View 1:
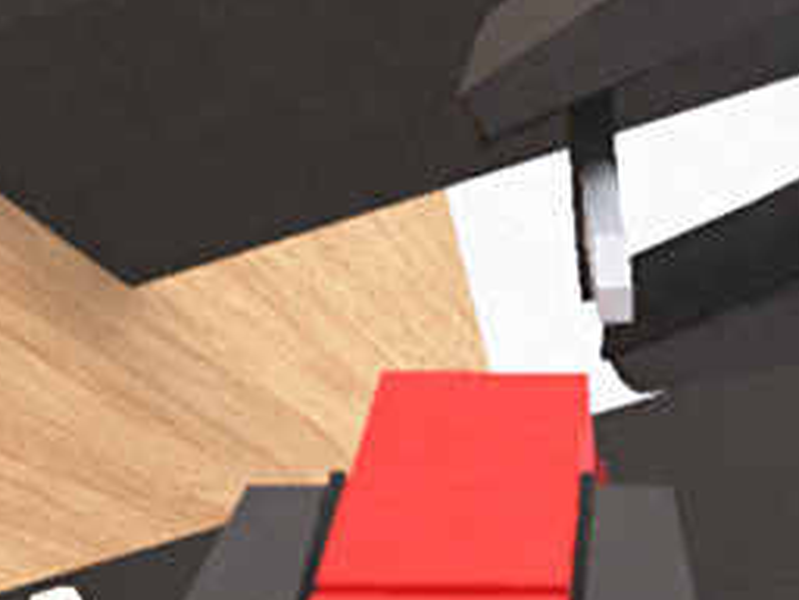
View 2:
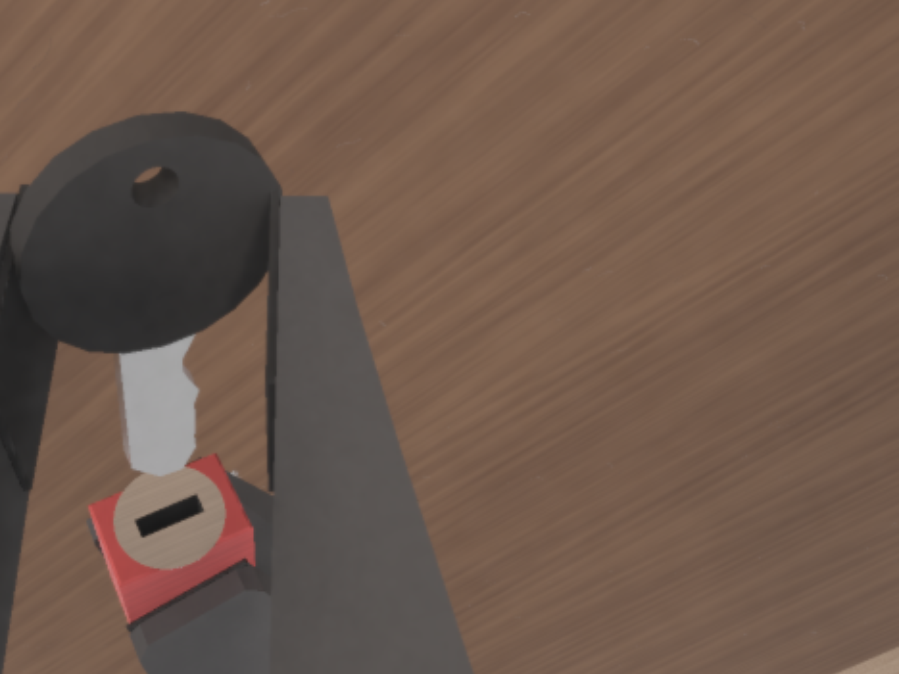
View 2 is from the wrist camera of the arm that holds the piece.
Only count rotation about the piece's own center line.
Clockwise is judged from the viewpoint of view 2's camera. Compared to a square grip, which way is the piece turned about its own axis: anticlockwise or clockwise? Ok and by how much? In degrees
anticlockwise, 25.0 degrees

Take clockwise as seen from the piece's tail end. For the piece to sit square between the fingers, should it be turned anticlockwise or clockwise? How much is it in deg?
clockwise, 25.0 degrees
